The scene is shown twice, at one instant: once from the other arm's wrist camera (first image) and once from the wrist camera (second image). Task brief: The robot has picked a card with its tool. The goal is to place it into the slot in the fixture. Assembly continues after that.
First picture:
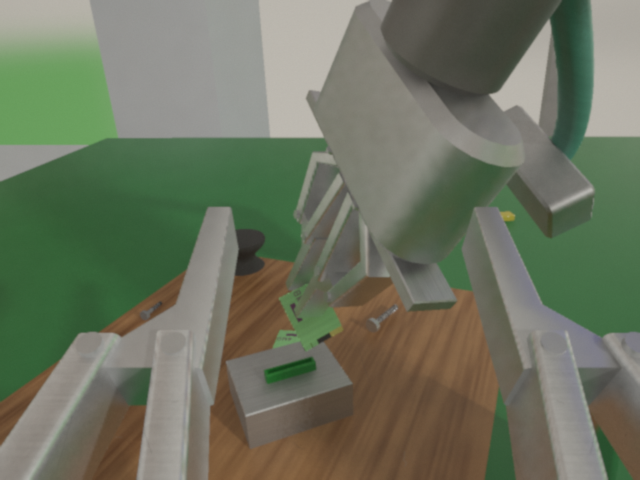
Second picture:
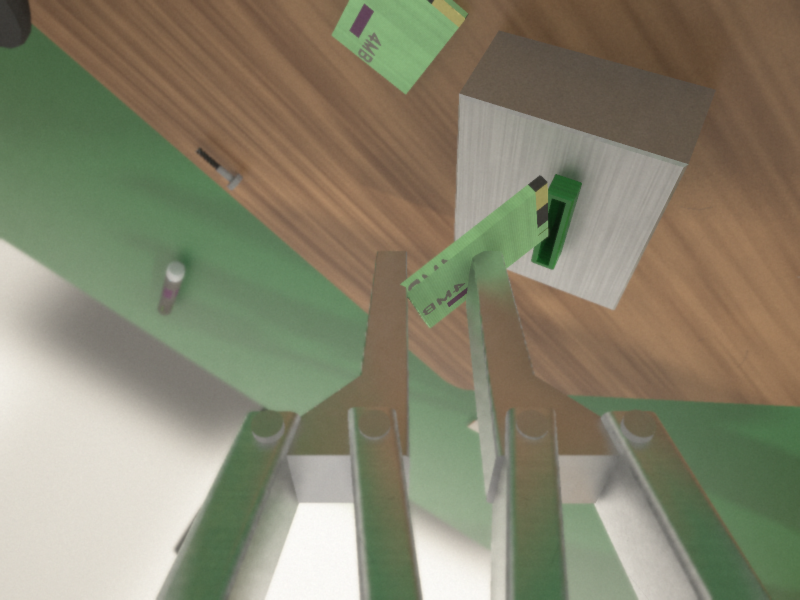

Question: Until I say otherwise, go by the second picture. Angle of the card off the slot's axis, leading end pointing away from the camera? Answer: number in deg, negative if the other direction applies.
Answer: -20
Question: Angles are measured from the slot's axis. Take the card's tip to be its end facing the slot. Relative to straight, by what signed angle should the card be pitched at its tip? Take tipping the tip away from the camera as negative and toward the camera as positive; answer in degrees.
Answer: -20°
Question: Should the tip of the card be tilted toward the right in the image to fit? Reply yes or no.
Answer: no
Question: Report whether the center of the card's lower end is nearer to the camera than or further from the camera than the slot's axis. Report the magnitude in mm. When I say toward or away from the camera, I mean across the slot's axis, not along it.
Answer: 21 mm nearer
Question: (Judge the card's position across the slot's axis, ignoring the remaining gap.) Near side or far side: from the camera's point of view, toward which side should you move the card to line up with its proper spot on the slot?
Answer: Far side
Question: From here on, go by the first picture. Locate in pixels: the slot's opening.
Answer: (290, 365)
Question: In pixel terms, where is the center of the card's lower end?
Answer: (324, 340)
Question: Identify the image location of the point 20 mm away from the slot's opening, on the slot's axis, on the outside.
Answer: (287, 334)
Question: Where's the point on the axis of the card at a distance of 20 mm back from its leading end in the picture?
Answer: (308, 307)
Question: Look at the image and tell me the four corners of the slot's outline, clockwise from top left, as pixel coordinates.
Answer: (266, 370), (310, 357), (312, 361), (268, 373)
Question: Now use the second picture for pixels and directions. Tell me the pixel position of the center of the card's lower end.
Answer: (545, 207)
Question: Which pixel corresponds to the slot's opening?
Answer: (550, 234)
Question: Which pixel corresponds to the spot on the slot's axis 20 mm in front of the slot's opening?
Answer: (517, 303)
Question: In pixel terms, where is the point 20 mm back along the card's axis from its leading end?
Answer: (464, 270)
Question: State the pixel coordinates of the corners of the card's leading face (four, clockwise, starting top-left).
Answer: (540, 174), (548, 182), (548, 235), (542, 228)
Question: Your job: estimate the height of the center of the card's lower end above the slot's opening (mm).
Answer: 9
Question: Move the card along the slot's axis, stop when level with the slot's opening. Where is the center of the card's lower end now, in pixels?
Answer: (561, 173)
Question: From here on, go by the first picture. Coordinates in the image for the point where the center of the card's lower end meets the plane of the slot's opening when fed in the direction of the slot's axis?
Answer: (325, 354)
